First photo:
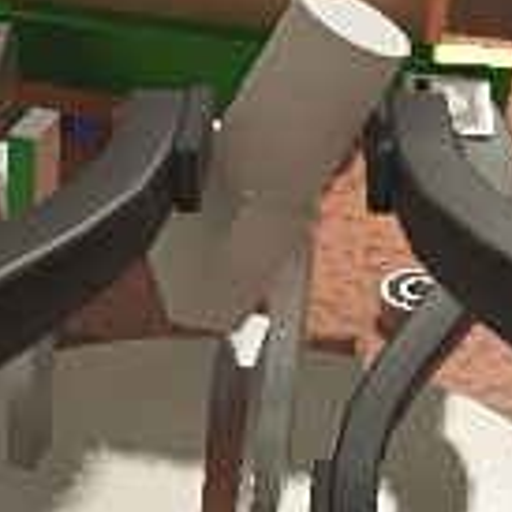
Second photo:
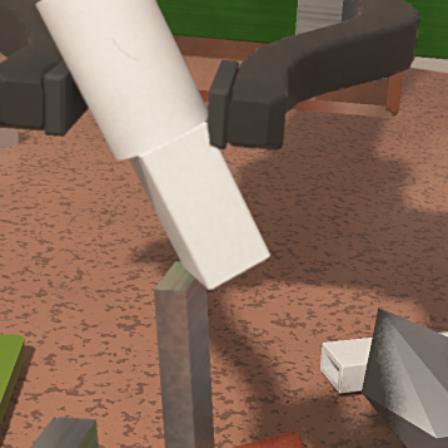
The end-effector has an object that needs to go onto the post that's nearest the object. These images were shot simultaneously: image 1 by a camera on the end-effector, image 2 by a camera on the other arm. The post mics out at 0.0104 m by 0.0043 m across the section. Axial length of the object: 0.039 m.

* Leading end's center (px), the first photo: [188, 287]
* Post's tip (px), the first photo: [242, 338]
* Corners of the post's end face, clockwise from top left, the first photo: [233, 311], [270, 317], [251, 367], [213, 359]
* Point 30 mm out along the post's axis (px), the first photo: [264, 109]
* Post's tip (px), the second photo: [180, 275]
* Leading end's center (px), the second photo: [226, 263]
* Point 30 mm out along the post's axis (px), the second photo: [167, 56]
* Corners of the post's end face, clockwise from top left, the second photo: [175, 261], [205, 262], [185, 290], [153, 289]
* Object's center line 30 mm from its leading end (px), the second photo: [121, 53]
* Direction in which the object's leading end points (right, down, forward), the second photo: [0.39, 0.87, 0.29]
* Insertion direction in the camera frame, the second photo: [0.01, 0.95, 0.31]
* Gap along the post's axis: 3.4 mm
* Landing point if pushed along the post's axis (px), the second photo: [227, 286]
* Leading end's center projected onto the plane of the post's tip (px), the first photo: [186, 310]
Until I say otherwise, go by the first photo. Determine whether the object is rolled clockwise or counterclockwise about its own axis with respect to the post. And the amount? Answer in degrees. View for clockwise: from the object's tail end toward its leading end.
Counterclockwise, 30°
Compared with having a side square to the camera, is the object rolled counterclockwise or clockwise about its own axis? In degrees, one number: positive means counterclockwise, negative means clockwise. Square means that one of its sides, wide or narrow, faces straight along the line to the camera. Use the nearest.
33
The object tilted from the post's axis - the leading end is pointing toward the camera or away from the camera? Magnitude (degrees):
Away, 1°
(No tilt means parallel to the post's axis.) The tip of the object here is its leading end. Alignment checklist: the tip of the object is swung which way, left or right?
left
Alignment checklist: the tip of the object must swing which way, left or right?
right
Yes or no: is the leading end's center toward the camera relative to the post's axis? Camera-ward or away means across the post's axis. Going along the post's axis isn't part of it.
No
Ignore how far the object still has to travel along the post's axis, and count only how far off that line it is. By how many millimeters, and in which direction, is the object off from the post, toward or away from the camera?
4.6 mm away from the camera
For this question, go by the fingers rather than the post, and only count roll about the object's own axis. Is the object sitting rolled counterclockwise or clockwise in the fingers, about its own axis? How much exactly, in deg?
Counterclockwise, 21°
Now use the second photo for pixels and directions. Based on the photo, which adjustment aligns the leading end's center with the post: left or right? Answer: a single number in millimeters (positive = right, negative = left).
-6.2
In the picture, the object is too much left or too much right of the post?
Too much right
